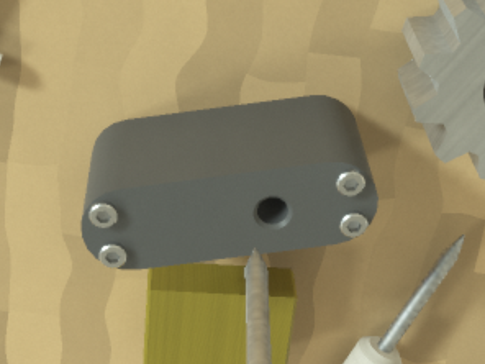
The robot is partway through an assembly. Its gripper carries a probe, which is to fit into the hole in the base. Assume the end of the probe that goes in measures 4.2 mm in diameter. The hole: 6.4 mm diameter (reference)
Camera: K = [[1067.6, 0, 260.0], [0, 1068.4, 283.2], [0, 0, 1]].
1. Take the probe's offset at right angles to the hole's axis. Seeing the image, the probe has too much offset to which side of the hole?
The left
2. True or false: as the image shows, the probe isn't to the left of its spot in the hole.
False
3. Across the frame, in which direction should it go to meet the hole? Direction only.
right
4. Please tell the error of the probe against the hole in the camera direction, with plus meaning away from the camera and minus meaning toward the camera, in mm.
-1.6 mm
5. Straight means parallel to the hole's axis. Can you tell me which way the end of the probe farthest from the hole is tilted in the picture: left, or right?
Left
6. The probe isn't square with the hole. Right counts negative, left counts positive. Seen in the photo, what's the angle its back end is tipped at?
3°
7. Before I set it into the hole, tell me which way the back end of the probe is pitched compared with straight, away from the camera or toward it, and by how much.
Away from the camera by 5°
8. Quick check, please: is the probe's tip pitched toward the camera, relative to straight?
Yes
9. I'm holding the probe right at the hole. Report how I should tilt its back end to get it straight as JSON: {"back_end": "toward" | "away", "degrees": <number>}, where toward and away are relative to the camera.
{"back_end": "toward", "degrees": 5}
